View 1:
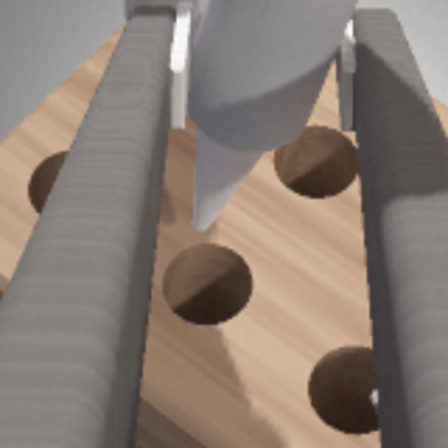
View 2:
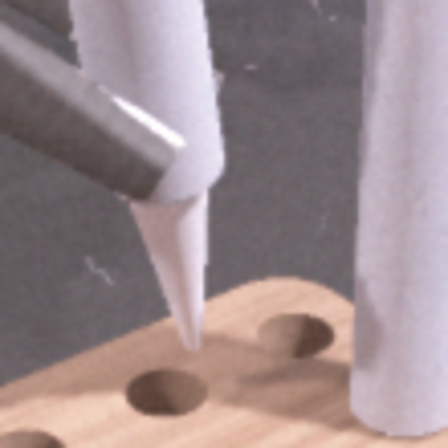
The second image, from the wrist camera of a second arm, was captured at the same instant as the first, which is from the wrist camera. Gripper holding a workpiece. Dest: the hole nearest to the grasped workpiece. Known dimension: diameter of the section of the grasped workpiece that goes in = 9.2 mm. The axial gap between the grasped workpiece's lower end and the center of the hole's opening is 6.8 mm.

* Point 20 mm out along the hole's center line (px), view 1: (205, 180)
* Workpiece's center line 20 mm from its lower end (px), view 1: (235, 127)
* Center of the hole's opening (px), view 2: (166, 392)
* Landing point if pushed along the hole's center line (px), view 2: (194, 393)
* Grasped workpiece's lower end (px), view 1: (200, 223)
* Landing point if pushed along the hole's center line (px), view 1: (201, 257)
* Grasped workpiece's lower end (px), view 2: (193, 345)
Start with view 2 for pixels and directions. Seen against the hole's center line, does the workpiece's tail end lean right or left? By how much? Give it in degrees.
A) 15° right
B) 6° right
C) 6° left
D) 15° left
C
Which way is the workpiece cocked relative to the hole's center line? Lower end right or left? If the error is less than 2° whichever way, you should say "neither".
Right
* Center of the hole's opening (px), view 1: (207, 283)
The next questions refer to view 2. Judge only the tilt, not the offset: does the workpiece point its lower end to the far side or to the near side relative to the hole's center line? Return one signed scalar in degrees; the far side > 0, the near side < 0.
+9
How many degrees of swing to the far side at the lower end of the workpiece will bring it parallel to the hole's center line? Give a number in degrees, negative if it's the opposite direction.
-9
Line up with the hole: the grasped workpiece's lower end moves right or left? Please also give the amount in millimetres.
3 mm left
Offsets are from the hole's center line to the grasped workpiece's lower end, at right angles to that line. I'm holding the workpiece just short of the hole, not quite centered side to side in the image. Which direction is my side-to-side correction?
Leftward.
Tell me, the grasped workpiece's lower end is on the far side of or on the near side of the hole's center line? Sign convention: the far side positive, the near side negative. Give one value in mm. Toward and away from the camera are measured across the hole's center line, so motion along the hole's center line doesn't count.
0
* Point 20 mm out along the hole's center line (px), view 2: (162, 247)
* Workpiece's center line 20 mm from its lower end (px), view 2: (171, 212)
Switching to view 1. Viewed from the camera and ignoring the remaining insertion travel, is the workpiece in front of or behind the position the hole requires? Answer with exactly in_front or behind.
behind
